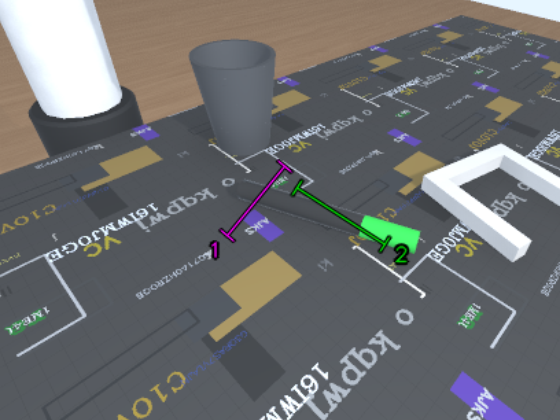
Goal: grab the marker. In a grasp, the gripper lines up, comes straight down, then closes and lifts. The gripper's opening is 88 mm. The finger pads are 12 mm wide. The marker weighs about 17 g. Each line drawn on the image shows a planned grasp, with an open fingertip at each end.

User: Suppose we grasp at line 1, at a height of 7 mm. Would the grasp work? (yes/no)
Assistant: yes
